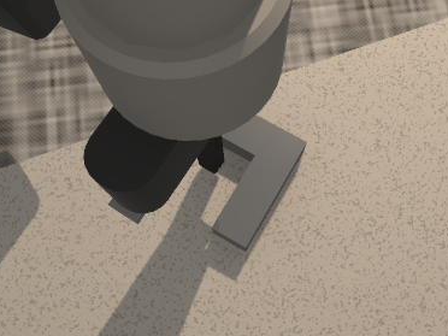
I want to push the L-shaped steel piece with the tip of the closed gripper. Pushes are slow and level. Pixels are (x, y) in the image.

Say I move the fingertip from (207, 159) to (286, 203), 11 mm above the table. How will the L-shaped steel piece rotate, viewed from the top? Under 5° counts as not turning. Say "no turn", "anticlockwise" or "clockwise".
anticlockwise
